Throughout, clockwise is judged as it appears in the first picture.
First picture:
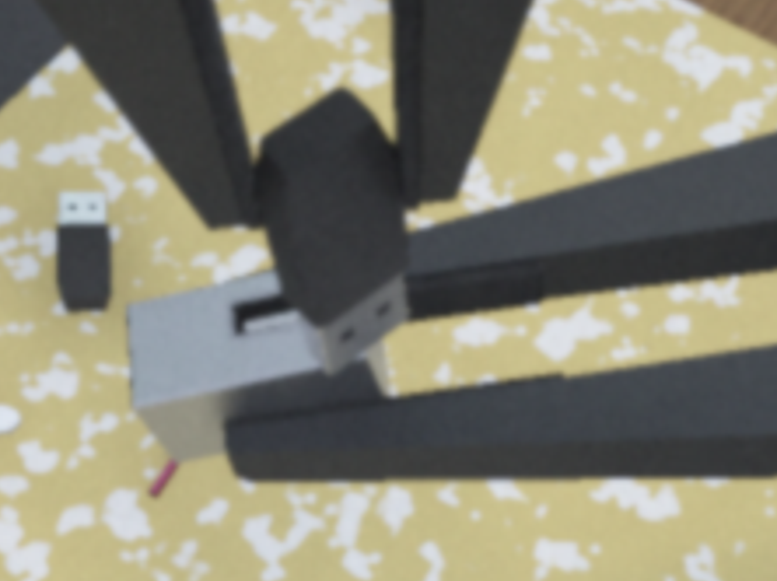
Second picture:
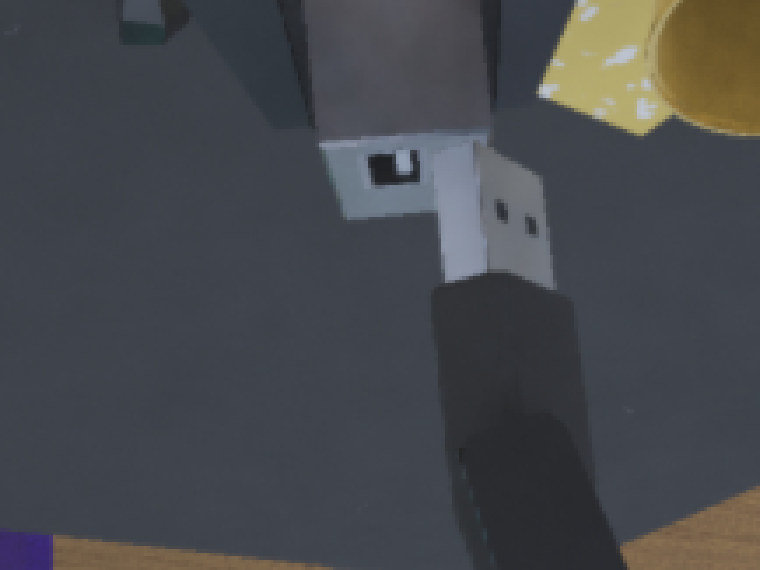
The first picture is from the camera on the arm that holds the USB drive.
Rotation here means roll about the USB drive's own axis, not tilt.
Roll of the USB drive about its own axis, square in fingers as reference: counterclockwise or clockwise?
counterclockwise
